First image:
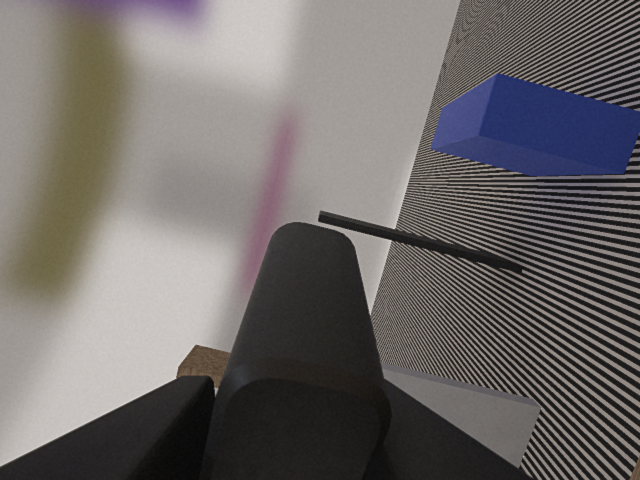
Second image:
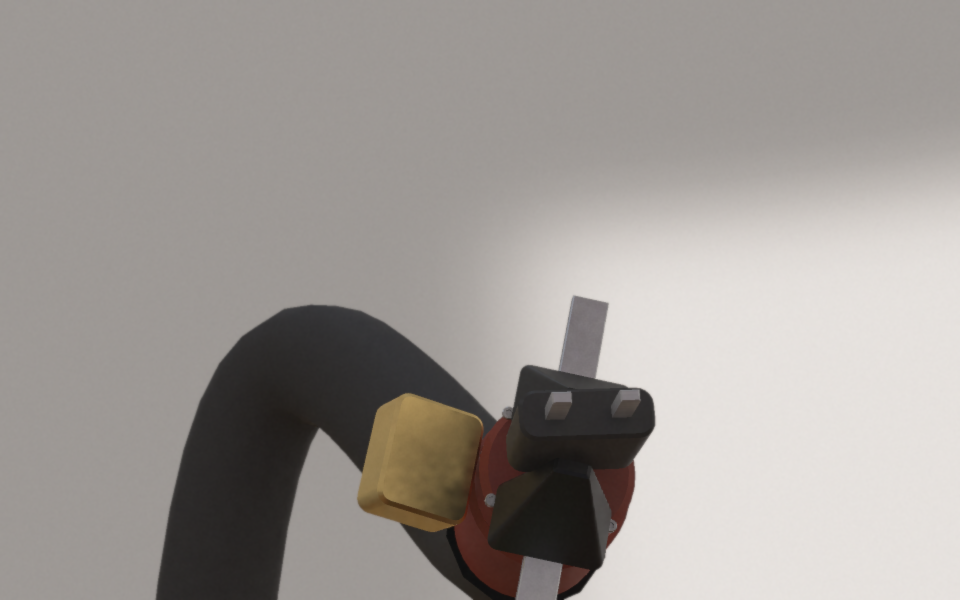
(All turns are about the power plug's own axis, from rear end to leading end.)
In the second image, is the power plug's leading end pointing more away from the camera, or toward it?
Toward

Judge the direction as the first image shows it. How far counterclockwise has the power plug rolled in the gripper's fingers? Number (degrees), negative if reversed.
-14

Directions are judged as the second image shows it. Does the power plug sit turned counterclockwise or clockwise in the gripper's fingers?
Counterclockwise

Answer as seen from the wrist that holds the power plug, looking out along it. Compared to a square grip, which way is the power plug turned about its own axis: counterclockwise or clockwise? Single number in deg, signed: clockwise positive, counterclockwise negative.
14
